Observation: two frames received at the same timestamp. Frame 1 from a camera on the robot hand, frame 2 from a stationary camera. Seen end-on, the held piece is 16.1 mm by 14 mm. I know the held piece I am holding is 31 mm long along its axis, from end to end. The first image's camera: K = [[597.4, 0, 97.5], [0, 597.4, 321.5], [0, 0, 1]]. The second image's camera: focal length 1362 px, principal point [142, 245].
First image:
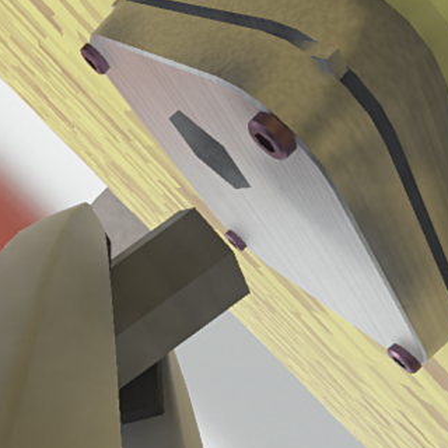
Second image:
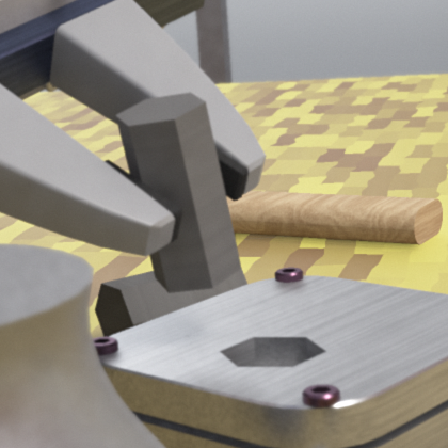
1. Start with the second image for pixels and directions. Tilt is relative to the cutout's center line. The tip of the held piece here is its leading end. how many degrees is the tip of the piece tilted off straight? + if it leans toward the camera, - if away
-9°
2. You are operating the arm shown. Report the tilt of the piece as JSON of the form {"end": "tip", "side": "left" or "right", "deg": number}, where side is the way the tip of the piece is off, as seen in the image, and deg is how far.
{"end": "tip", "side": "right", "deg": 8}
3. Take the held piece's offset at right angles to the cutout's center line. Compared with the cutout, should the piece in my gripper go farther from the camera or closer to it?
It should go closer to the camera.
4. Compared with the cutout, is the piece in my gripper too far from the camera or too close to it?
It's too far from the camera.
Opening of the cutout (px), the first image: [208, 151]
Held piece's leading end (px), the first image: [213, 250]
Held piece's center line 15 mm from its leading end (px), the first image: [127, 313]
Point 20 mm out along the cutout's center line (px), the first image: [120, 242]
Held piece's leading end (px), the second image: [198, 273]
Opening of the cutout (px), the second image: [272, 351]
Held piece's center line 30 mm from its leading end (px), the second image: [161, 116]
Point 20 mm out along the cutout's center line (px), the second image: [265, 238]
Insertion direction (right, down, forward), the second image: [0.08, 0.97, 0.23]
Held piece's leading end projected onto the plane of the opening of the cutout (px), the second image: [202, 336]
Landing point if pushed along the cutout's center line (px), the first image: [275, 188]
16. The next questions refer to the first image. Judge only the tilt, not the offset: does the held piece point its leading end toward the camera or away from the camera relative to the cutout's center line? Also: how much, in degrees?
Away, 7 deg
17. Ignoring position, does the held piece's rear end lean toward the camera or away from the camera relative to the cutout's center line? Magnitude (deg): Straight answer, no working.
Toward, 7 deg
